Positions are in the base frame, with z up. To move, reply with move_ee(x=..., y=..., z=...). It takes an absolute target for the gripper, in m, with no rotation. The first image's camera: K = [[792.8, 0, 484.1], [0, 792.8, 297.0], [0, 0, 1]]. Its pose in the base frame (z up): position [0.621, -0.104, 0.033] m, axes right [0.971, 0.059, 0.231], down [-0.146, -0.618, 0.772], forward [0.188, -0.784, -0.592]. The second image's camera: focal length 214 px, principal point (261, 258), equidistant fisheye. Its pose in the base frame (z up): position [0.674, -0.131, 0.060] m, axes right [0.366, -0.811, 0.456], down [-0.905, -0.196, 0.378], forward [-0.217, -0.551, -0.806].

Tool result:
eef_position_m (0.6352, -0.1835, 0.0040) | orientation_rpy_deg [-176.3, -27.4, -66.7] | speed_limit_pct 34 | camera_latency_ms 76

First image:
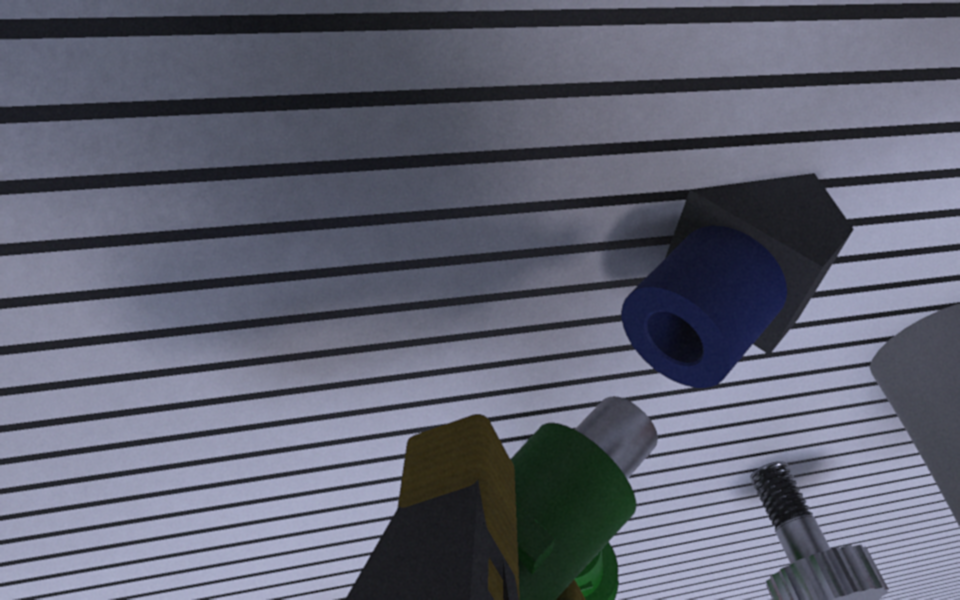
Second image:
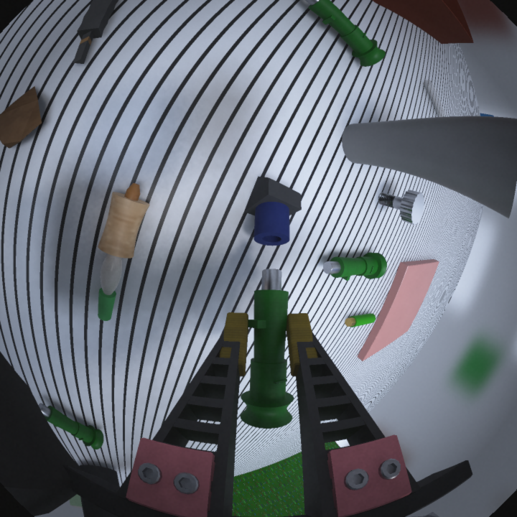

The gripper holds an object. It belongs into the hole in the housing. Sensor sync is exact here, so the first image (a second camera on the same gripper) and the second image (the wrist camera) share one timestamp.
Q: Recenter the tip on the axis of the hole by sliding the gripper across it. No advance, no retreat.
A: move_ee(x=0.6333, y=-0.1856, z=0.0013)
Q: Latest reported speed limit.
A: 34%
